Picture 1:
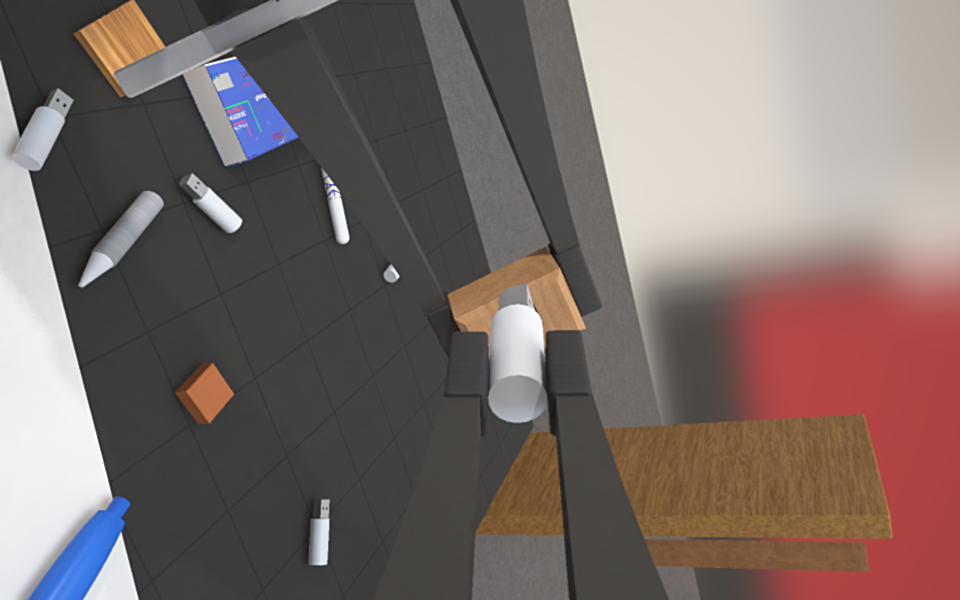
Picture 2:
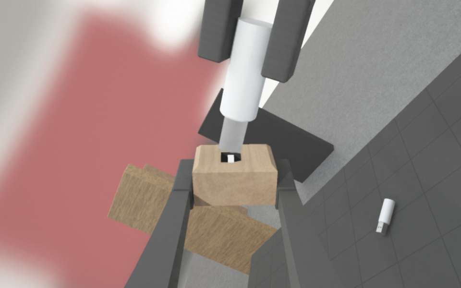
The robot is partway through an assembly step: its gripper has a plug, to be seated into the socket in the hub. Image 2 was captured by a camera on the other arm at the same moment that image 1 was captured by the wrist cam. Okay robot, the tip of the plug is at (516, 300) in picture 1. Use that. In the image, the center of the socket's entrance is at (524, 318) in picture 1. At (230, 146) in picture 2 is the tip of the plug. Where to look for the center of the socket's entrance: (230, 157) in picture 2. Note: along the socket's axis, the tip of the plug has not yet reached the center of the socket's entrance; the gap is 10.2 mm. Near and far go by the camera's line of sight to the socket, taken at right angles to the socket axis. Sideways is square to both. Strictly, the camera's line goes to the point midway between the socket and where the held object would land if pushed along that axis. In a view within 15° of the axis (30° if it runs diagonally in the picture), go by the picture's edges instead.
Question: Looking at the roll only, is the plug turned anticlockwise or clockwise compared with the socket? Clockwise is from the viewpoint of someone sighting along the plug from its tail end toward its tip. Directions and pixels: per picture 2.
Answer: Clockwise
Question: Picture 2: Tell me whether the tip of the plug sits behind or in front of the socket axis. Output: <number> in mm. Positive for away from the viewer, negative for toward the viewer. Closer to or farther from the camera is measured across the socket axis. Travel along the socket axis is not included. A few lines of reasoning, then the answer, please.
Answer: Picture 2: tip at (230, 146), socket at (230, 157)
Picture 1: tip at (516, 300), socket at (524, 318)
Let g be the gap along the axis, d the offset away from picture 2's camera, and s the offset to the right in picture 2
s ≈ -0.1 mm
In picture 2 it looks 3.5 mm out along the axis: 0.89 g + 0.46 d = 3.5
In picture 1 it looks -4.8 mm out along the axis: 0.53 g + 0.85 d = -4.8
Solving: g = 10.1 mm, d = -12.0 mm
Answer: -12.0
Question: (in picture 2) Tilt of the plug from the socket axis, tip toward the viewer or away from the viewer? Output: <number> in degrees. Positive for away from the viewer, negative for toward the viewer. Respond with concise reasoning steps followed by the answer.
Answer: If it were straight, the plug would be seen about 64° from end-on
It's seen about 61° from end-on
Its tail end leans 64 - 61 = 3° toward the viewer, so its tip points away from the viewer
Answer: 3
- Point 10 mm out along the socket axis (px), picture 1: (533, 336)
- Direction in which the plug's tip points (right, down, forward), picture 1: [0.03, -0.49, 0.87]
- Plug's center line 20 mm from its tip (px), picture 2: (243, 90)
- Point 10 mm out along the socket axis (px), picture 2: (230, 132)
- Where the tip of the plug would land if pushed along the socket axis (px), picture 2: (230, 173)
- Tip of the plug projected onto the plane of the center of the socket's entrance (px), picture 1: (507, 282)
